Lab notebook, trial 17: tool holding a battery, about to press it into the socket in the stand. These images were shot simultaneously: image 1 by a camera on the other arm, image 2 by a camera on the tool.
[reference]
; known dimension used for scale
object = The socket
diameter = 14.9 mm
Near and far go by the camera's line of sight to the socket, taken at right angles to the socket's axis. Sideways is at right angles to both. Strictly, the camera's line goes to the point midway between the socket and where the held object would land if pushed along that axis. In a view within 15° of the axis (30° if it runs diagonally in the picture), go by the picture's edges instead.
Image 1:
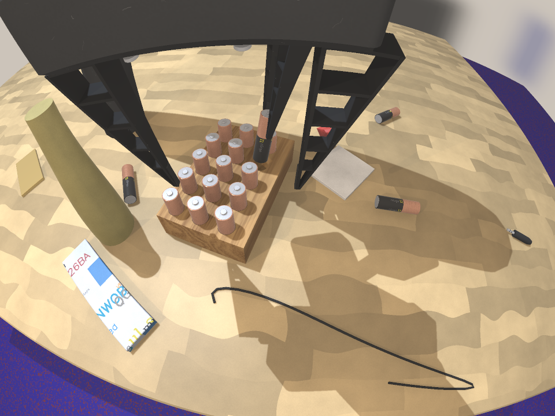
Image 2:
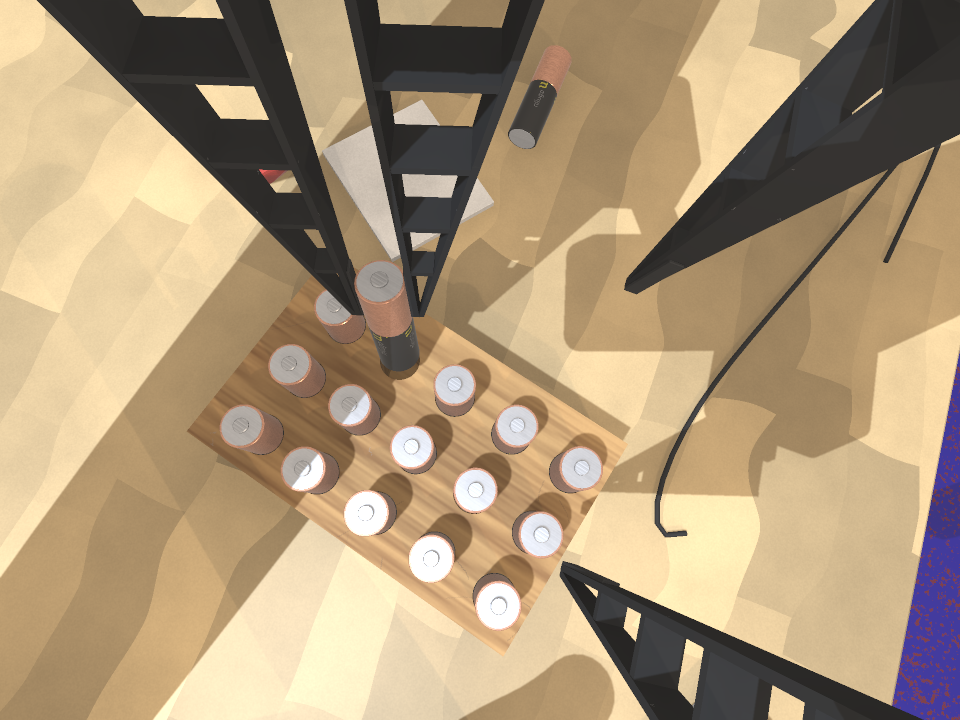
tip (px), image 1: [260, 158]
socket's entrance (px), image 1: [260, 165]
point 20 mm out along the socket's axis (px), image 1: [260, 150]
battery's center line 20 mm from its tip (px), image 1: [263, 141]
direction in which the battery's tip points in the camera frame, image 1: [-0.19, 0.60, 0.77]
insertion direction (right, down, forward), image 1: [-0.05, 0.57, 0.82]
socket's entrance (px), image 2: [399, 360]
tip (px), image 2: [399, 353]
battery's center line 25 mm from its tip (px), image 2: [390, 321]
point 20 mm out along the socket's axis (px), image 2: [394, 345]
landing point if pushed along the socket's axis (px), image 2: [402, 360]
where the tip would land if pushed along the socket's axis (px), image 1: [260, 165]
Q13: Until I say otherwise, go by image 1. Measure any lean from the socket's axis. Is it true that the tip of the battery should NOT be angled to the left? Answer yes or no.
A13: yes
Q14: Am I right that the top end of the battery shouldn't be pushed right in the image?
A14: Yes
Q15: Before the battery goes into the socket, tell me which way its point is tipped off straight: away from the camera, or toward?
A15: Toward
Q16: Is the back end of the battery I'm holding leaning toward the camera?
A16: No.
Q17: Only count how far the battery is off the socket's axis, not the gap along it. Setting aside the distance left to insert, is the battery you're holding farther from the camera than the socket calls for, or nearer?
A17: Nearer
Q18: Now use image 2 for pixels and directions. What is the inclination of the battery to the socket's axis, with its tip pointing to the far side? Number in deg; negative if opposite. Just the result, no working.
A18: -8.0
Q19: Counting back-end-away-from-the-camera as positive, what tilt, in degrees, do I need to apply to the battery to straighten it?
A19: -8.0 degrees
